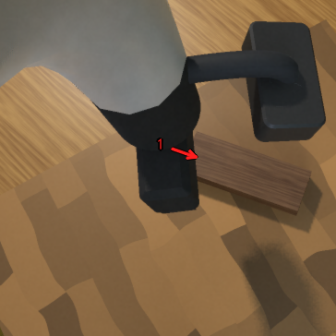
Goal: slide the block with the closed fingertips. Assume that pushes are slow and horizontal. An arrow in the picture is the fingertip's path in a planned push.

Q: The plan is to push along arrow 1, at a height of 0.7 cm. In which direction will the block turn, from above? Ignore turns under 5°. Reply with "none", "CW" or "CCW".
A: none

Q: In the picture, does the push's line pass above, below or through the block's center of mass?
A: Through it

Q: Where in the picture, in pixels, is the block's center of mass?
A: (246, 173)

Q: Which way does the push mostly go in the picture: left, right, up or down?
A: right

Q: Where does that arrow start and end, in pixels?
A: From (172, 148) to (195, 156)
